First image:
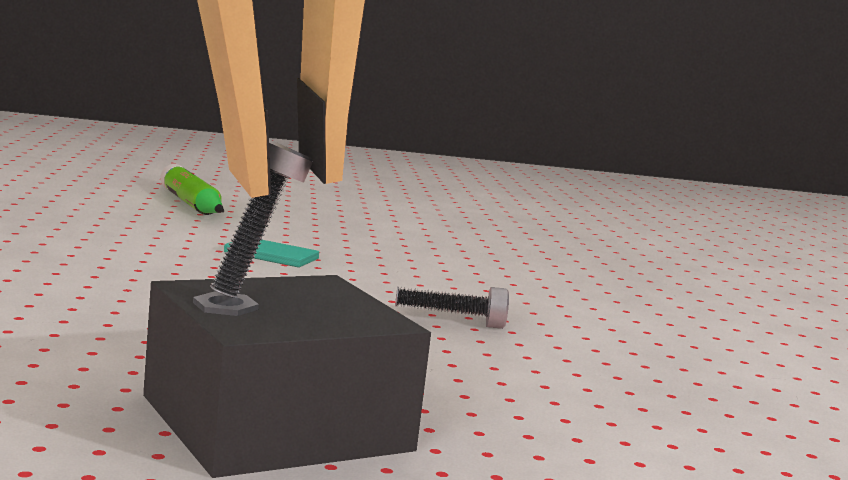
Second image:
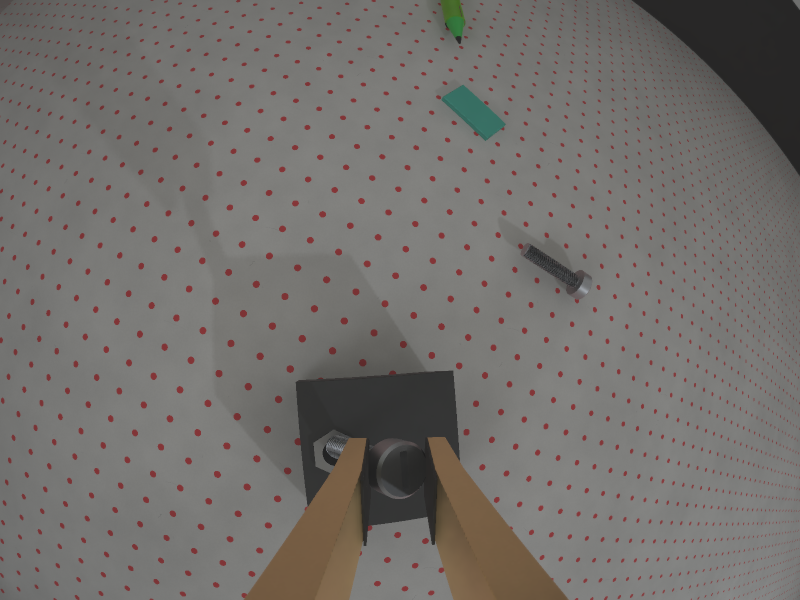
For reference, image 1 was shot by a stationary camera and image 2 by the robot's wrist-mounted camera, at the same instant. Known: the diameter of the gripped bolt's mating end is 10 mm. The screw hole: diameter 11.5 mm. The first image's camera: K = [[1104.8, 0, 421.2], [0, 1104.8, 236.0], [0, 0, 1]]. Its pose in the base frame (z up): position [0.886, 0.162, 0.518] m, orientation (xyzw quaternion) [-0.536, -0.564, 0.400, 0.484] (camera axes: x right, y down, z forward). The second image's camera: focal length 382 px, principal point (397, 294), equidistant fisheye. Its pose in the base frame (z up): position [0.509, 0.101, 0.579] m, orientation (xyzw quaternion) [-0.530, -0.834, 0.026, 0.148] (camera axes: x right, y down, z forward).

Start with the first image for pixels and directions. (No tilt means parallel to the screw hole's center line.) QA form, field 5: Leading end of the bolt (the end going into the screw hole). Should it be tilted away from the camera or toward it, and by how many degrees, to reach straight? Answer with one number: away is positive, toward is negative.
7°
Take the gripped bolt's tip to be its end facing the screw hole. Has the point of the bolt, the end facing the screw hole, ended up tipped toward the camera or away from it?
Toward the camera
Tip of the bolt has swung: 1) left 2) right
1
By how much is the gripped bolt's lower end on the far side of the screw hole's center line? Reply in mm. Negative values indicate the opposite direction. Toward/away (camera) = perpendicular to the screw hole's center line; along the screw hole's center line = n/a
3.3
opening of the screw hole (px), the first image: (226, 300)
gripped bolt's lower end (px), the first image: (223, 292)
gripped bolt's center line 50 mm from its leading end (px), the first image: (285, 153)
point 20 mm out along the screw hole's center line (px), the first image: (230, 241)
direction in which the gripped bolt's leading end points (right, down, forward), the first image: [-0.41, 0.91, 0.03]
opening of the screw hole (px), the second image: (335, 453)
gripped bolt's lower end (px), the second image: (336, 446)
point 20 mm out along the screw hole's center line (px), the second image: (339, 463)
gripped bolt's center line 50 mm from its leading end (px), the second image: (401, 469)
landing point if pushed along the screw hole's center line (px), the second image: (335, 445)
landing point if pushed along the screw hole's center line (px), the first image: (222, 297)
